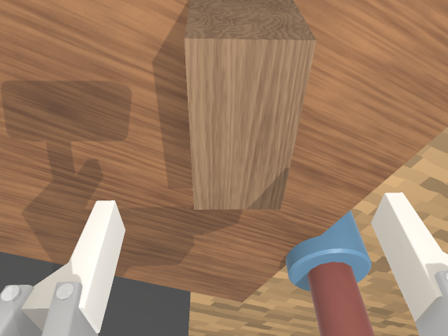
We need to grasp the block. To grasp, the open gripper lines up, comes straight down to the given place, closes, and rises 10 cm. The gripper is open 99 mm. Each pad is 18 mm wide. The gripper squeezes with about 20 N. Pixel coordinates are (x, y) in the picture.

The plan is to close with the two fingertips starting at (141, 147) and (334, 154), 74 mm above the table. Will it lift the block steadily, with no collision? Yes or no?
No
